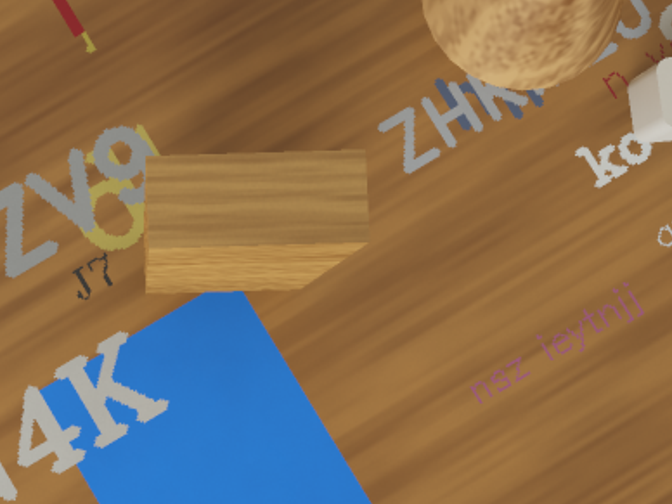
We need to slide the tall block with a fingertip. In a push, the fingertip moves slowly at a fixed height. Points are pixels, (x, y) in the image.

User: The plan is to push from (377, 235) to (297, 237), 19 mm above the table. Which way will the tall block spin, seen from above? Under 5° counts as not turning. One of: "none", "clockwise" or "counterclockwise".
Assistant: none
